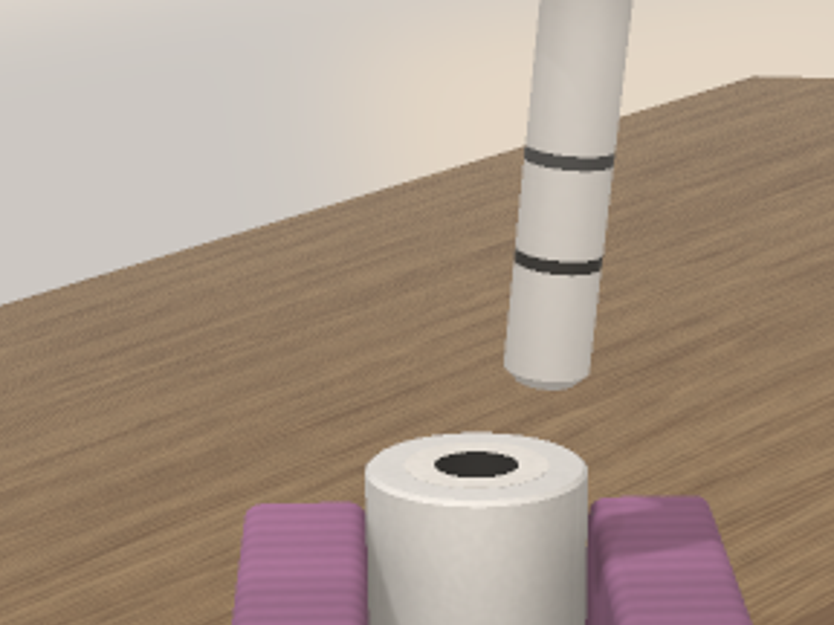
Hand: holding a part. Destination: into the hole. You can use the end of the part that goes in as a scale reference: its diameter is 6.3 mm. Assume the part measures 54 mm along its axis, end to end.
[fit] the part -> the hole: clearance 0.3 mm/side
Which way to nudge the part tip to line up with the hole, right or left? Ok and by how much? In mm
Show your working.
Tip at [545, 379], hole at [476, 464]
Gap along the axis ≈ 10.4 mm
Pushed straight in, it lands at [543, 511]
Its miss has a component of 67.4 px right
Scale that way ≈ 12.69 px/mm
Offset = 67.4 / 12.69 = 5.3 mm
So: left, 5.3 mm
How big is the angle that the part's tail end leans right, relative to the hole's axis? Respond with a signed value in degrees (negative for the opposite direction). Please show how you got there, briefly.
Tip at [545, 379]
20 mm back along its center line: [574, 111]
If it were straight, that would be at [547, 108]
The difference has a component of 25.9 px right
At about 14.25 px/mm, that's 25.9 / 14.25 = 1.8 mm
Its tail end leans asin(1.8 / 20) = 5° that way, so its tip points left
So: 5
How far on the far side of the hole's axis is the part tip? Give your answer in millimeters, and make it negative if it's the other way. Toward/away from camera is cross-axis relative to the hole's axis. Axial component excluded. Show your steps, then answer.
Tip at [545, 379], hole at [476, 464]
Gap along the axis ≈ 10.4 mm
Pushed straight in, it lands at [543, 511]
Its miss has a component of 46.7 px closer to the camera
Scale that way ≈ 4.17 px/mm
Offset = 46.7 / 4.17 = 11.2 mm
So: -11.2
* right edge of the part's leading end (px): [574, 382]
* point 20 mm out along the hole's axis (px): [475, 223]
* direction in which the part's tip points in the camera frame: [-0.07, 0.93, 0.36]
